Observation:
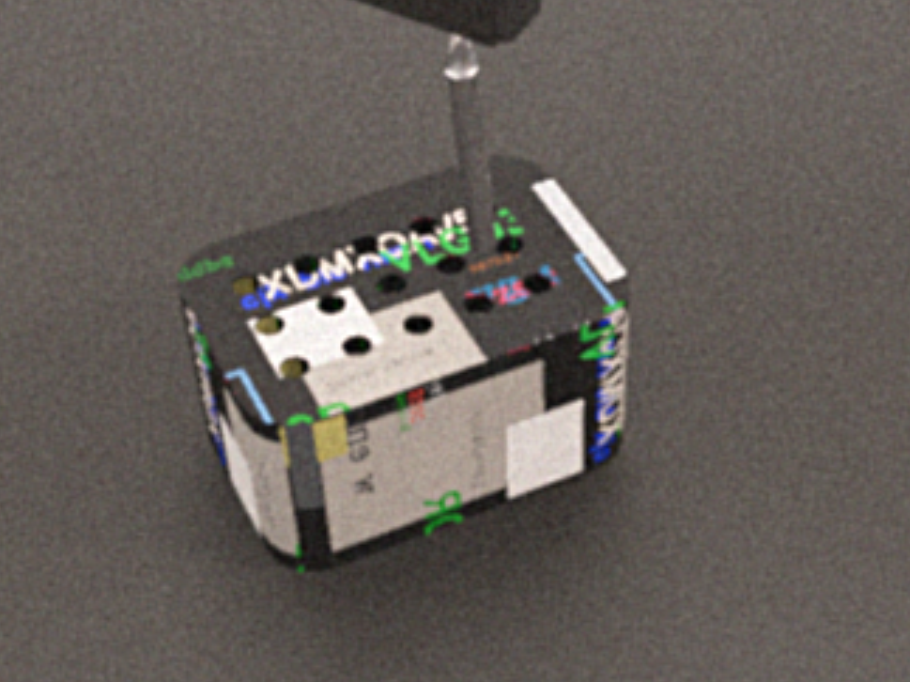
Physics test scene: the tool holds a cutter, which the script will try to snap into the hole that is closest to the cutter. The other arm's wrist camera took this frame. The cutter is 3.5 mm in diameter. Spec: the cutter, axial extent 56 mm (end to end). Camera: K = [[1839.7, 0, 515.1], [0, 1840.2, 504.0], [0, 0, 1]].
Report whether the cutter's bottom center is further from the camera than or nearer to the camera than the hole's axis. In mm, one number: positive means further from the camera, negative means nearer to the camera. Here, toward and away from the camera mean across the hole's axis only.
-0.4
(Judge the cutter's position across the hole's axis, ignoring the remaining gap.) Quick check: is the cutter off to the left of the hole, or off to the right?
It's off to the right.
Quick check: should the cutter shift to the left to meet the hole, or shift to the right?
It should shift to the left.
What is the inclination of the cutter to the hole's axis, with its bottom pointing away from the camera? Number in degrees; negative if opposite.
-1
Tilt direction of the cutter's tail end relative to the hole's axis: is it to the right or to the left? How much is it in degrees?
Left, 4°
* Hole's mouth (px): [478, 303]
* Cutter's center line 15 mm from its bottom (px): [470, 143]
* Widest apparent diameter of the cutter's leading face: 29 px
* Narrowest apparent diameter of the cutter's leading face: 19 px
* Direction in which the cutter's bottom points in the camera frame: [0.08, 0.67, 0.74]
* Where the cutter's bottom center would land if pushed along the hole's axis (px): [485, 306]
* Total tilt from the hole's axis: 4°
